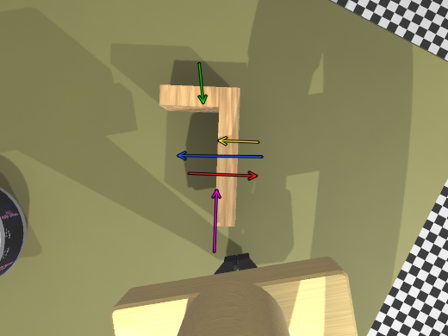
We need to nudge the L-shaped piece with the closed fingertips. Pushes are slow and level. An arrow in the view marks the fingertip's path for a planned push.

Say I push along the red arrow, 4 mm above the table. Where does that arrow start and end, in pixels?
From [188, 173] to [256, 175]

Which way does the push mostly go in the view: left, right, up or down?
right

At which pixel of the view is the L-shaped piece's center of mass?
[217, 139]

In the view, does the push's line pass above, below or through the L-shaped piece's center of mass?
Below it

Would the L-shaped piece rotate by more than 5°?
Yes
